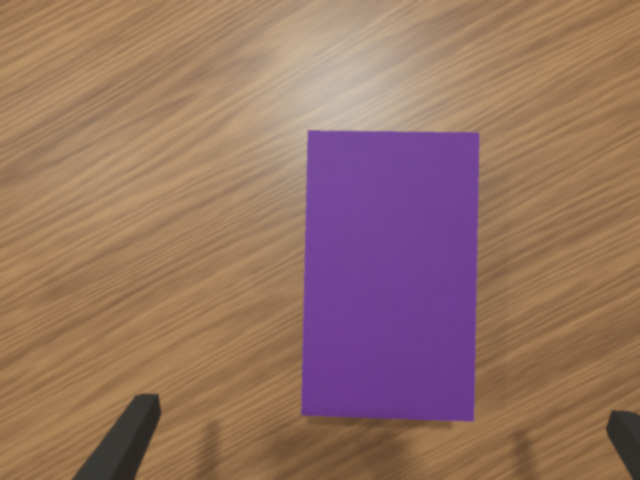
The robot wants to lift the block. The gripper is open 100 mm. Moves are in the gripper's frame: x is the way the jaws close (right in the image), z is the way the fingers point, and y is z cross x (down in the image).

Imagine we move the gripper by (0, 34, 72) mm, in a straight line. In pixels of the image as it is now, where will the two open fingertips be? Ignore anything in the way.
(233, 338) and (495, 346)

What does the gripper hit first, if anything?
The table

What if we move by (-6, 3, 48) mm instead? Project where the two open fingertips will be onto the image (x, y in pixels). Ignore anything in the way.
(192, 301) and (510, 310)

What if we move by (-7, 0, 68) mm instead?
(204, 265) and (493, 273)
